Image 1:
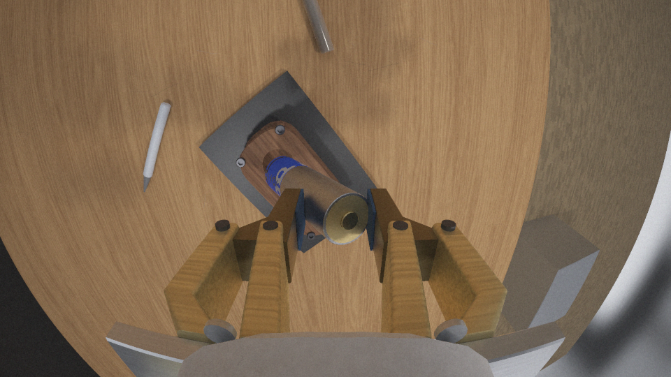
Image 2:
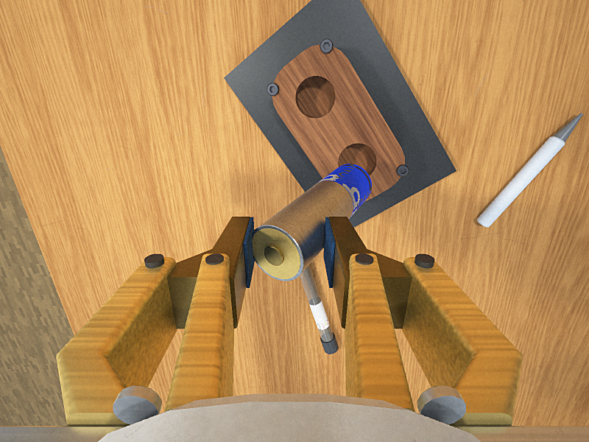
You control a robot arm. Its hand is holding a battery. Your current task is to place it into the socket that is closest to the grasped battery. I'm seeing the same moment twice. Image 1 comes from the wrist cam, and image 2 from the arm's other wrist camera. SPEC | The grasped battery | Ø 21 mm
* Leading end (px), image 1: [282, 173]
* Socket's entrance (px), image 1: [278, 164]
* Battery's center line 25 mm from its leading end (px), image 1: [299, 185]
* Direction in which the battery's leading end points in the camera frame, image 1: [-0.50, -0.29, 0.81]
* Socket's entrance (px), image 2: [357, 162]
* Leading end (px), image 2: [351, 184]
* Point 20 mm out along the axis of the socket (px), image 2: [358, 171]
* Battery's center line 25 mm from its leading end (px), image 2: [330, 203]
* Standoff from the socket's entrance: 29.3 mm
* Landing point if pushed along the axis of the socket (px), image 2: [350, 169]
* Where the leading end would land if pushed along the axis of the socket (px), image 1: [282, 158]

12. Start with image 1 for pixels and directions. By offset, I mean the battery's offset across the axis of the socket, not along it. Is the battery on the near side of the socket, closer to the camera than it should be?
Yes

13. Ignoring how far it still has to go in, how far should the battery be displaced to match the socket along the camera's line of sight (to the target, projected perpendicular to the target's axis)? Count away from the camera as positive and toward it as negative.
+4.6 mm

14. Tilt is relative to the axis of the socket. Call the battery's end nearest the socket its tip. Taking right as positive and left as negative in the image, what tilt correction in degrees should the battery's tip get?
20.2°

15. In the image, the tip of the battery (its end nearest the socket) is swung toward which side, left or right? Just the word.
left

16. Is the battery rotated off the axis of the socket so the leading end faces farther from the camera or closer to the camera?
Farther

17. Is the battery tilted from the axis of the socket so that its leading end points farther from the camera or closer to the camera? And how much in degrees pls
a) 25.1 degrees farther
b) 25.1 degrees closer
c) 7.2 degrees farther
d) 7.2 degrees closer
c

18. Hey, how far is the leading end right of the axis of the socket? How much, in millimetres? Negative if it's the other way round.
2.8

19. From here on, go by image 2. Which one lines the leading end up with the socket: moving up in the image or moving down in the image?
Up

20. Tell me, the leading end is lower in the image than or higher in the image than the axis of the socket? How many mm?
4.2 mm lower

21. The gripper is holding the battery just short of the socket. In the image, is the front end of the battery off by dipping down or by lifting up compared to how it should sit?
up

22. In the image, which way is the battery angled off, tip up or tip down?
Tip up

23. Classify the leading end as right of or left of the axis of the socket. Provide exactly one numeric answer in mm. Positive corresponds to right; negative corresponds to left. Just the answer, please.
-3.3
